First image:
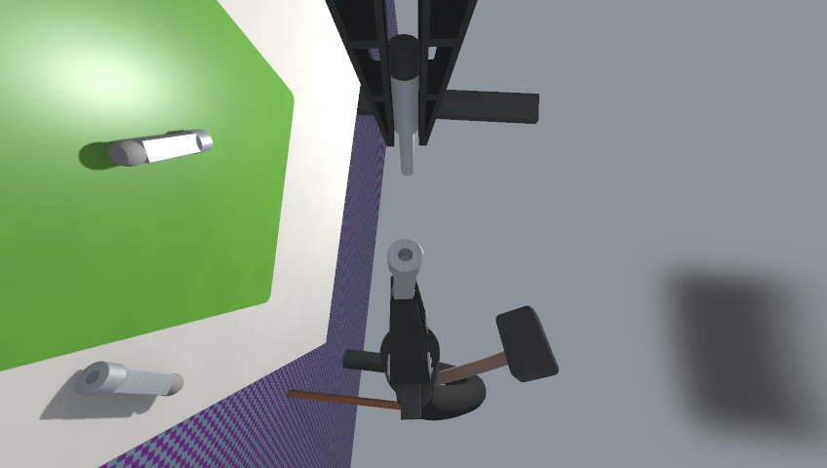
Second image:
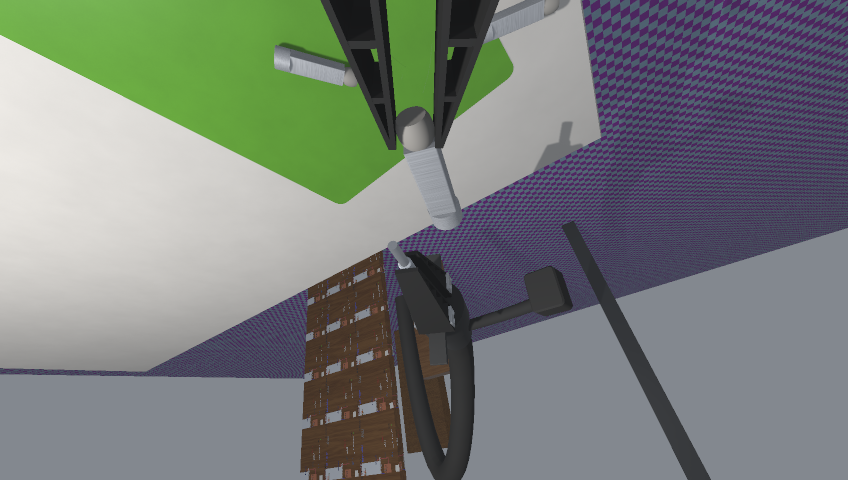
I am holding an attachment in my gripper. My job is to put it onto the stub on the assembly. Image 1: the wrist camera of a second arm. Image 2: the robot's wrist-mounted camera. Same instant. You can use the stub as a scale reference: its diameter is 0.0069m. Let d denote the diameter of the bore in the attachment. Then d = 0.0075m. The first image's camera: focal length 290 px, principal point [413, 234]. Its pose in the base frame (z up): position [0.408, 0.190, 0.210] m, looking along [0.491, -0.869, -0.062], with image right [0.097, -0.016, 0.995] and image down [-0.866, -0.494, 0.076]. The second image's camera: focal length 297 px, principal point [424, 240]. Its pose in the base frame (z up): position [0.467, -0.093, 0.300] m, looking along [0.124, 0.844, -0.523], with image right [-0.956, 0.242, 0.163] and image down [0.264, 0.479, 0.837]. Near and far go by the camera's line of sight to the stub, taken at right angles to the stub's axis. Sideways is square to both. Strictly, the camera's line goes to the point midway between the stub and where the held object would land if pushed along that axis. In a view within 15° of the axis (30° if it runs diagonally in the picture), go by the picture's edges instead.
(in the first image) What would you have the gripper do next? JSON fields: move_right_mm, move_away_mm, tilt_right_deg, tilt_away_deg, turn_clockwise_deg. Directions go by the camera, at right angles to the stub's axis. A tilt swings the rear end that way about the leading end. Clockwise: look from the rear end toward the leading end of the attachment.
{"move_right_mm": 3.2, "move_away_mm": 41.0, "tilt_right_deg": 3, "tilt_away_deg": -2, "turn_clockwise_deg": 0}
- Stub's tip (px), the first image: [407, 170]
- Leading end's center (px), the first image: [405, 254]
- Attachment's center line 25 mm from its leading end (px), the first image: [404, 271]
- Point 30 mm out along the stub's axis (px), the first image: [408, 203]
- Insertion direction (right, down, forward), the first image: [0.00, -0.49, -0.87]
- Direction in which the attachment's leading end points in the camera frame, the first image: [0.05, -0.46, -0.88]
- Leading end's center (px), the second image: [447, 217]
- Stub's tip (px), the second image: [392, 245]
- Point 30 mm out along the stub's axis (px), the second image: [375, 221]
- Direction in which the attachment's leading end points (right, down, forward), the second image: [0.28, 0.53, 0.80]
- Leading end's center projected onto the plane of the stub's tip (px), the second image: [452, 232]
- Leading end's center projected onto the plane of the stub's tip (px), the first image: [404, 238]
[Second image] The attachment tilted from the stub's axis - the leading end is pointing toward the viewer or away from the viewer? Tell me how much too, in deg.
4 degrees toward
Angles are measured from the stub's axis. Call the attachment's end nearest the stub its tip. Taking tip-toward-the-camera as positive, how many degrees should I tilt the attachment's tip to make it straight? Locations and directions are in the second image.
-4 degrees
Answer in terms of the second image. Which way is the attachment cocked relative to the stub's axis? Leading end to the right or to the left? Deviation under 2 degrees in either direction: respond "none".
none
